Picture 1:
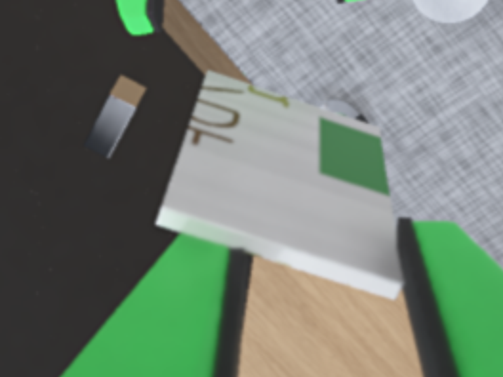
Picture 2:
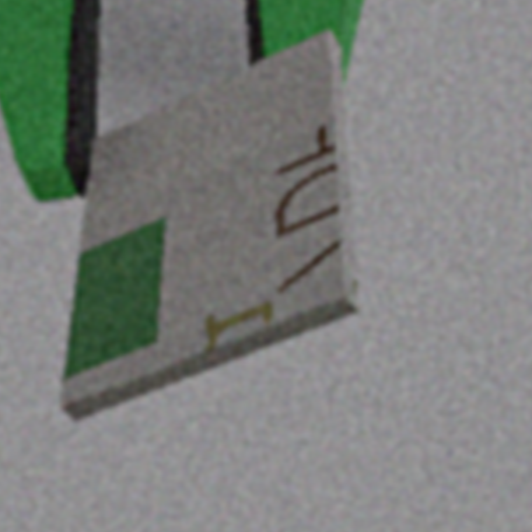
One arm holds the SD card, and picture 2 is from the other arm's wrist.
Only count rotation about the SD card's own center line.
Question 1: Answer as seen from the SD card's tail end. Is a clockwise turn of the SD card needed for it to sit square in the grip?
no
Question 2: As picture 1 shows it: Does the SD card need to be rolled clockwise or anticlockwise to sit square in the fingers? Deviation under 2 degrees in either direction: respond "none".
anticlockwise
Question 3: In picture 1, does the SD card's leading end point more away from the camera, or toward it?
away
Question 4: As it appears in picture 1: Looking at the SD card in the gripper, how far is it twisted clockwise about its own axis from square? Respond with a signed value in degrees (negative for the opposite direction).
19
